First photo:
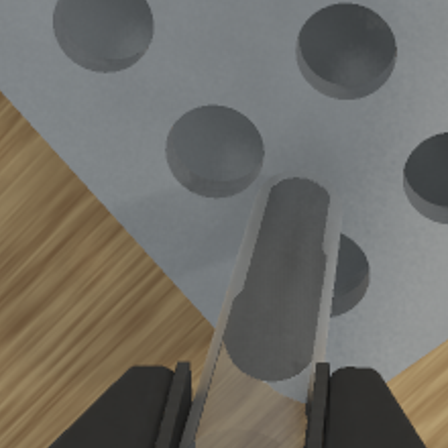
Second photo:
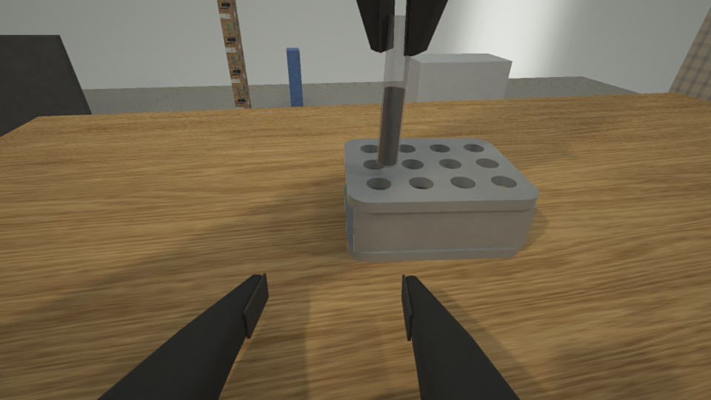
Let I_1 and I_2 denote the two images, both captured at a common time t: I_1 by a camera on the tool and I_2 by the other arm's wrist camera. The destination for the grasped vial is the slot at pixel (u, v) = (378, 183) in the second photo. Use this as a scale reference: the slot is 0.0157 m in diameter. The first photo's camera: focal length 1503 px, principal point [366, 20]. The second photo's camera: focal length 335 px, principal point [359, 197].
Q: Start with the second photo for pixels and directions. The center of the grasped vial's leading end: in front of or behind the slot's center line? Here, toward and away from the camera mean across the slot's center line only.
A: Behind
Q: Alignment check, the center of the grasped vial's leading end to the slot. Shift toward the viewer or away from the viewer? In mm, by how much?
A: Toward, 14 mm
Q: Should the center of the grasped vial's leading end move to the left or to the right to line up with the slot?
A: Left
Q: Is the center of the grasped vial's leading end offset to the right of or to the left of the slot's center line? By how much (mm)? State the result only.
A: Right, 4 mm
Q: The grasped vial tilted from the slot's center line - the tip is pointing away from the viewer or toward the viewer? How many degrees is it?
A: Toward, 3.1°
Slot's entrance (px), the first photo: [321, 274]
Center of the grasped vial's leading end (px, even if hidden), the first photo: [298, 210]
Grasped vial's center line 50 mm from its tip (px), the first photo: [268, 348]
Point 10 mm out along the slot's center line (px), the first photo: [317, 302]
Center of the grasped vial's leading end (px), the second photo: [386, 163]
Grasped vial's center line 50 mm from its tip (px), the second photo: [395, 83]
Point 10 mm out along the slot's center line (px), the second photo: [379, 169]
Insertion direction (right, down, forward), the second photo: [-0.02, 0.85, 0.53]
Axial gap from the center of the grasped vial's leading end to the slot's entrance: 7 mm
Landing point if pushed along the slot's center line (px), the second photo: [386, 173]
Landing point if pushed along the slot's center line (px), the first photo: [301, 192]
